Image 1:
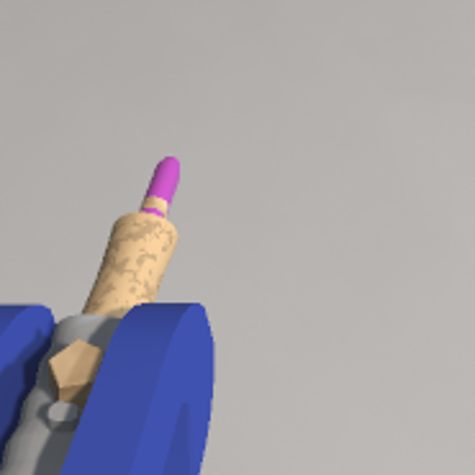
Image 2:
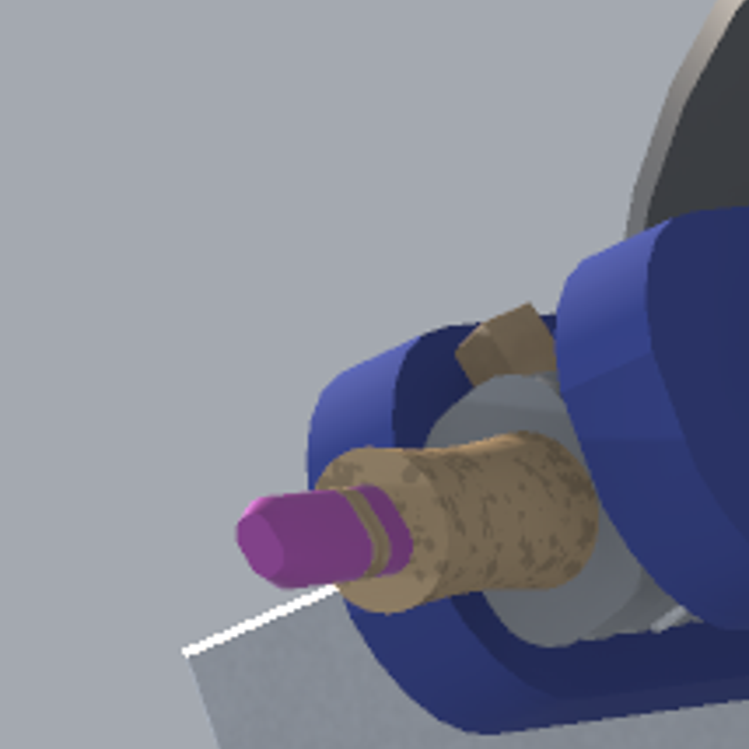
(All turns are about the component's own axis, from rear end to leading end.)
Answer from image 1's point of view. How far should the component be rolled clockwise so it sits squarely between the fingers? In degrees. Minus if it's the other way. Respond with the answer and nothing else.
-13

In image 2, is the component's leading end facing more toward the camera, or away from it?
toward
